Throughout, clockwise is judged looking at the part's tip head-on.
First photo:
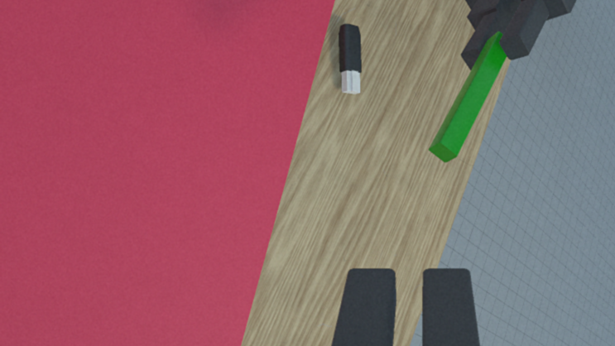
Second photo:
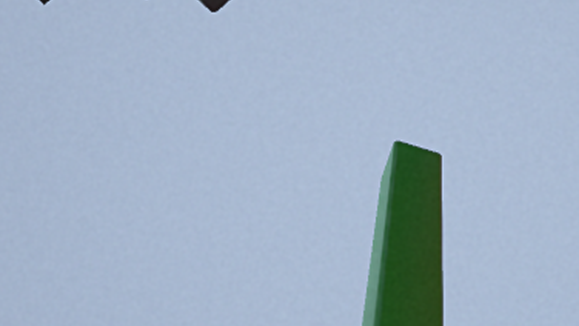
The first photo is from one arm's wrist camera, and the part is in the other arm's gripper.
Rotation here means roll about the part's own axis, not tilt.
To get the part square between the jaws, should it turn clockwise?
Yes
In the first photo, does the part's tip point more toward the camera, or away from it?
Toward
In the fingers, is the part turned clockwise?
No
